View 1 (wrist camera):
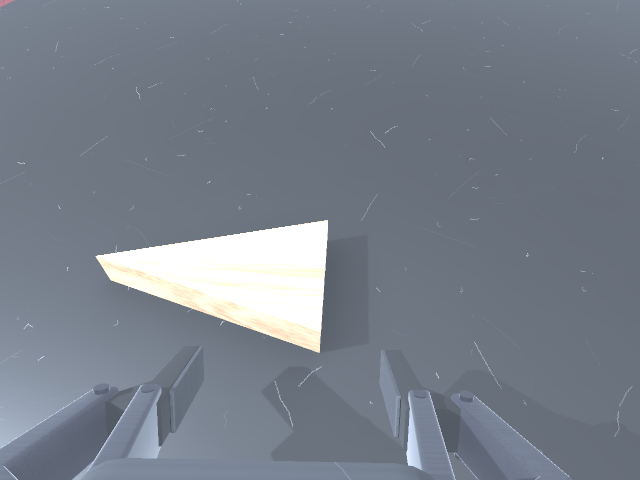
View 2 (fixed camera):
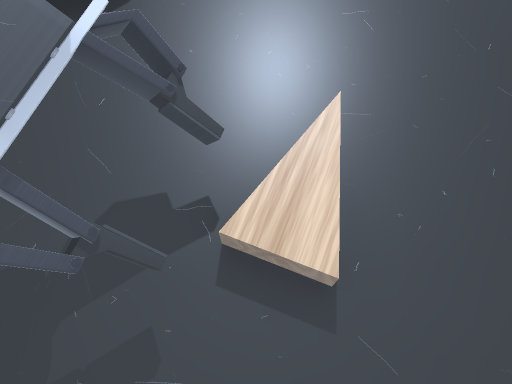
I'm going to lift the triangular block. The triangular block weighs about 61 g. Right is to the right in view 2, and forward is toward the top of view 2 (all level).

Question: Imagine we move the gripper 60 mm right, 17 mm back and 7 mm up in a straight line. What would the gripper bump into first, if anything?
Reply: Nothing
